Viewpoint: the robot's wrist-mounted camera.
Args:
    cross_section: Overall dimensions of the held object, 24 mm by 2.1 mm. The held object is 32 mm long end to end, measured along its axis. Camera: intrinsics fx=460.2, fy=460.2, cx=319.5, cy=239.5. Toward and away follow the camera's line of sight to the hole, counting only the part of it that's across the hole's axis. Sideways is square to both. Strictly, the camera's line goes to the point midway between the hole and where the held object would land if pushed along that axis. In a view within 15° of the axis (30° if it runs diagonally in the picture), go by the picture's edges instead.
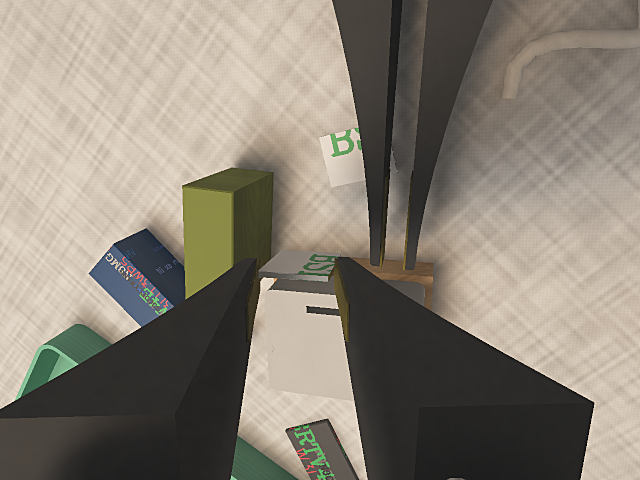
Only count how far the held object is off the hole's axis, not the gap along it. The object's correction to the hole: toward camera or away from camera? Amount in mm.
Away from camera, 22 mm.
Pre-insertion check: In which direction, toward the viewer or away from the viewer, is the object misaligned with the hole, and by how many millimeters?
Toward the viewer, 22 mm
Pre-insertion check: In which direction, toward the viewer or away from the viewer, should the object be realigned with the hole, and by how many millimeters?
Away from the viewer, 22 mm
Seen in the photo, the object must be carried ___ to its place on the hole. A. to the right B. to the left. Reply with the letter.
A
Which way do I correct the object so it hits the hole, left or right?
right
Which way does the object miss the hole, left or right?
left
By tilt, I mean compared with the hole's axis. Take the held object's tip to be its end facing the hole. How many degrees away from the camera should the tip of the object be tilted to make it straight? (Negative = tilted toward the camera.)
-7°
